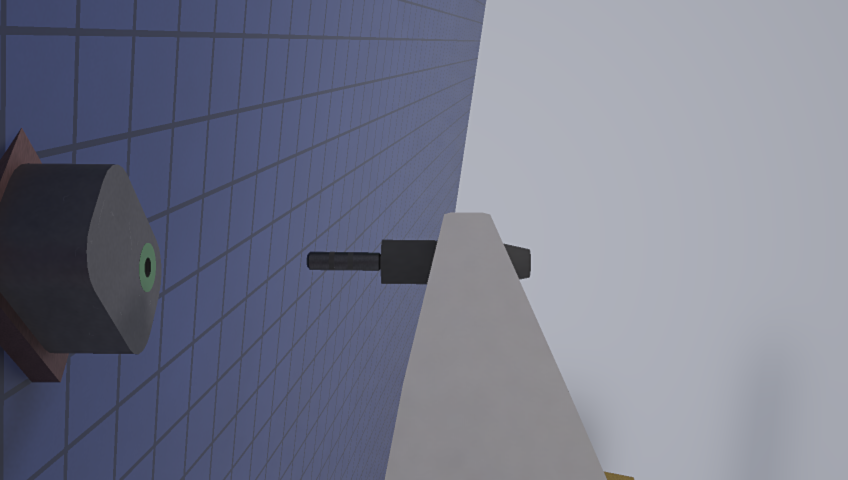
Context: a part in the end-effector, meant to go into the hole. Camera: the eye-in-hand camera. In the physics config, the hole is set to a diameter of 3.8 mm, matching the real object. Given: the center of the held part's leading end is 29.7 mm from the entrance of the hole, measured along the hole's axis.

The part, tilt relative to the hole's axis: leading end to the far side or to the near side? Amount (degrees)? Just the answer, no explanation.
0 degrees

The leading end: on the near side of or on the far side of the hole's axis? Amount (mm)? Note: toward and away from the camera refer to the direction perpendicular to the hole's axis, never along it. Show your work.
Leading end at [307, 260], hole at [147, 267]
Gap along the axis ≈ 29.7 mm
Pushed straight in, it lands at [149, 258]
Its miss has a component of 2.1 px to the far side
Scale that way ≈ 1.78 px/mm
Offset = 2.1 / 1.78 = 1.2 mm
Answer: 1.2 mm to the far side

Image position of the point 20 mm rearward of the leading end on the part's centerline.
[413, 262]

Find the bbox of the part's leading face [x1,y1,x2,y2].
[306, 254, 308, 267]

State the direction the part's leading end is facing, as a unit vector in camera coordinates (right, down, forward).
[-1.00, -0.01, 0.00]

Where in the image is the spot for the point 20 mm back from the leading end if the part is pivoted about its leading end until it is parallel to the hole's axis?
[413, 262]
